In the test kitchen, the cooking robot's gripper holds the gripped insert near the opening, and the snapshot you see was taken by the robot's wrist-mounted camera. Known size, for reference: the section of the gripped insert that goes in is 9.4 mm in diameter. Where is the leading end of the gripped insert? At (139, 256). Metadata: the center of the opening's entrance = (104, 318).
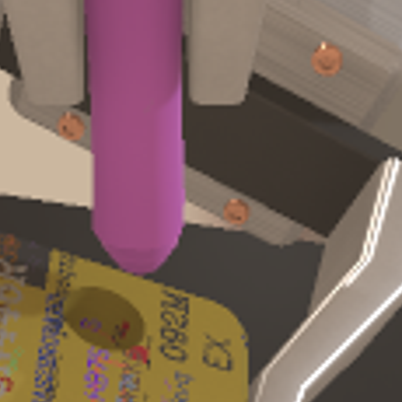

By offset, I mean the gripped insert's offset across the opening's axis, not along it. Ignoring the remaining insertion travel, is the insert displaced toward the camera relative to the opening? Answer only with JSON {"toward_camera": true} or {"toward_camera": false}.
{"toward_camera": false}
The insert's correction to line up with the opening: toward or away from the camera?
Toward
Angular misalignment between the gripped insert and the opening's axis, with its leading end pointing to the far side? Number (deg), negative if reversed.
9
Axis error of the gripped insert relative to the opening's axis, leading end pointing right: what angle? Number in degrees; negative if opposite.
19
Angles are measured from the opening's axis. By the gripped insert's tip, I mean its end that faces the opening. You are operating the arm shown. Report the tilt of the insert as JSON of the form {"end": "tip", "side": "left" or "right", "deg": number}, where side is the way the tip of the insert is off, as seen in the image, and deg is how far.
{"end": "tip", "side": "right", "deg": 19}
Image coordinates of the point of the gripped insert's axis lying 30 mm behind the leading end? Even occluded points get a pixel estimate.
(135, 26)
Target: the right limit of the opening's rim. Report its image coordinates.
(144, 337)
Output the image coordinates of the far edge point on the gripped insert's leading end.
(145, 240)
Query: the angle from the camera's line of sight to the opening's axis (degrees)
49 degrees
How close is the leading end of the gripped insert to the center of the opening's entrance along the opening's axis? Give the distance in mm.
6.9 mm
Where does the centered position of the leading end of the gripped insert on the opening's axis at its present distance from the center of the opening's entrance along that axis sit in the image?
(123, 277)
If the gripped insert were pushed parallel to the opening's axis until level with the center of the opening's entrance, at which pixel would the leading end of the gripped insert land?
(120, 297)
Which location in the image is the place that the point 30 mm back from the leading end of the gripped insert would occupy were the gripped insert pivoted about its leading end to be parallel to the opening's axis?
(241, 37)
